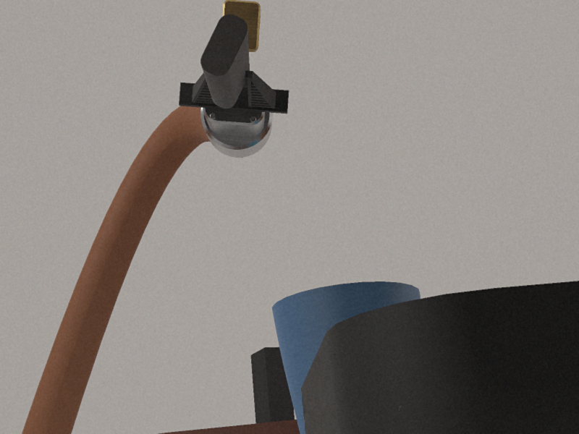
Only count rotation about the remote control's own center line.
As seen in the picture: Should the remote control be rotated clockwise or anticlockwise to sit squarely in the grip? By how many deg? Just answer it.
22° anticlockwise
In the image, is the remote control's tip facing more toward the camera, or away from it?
Toward
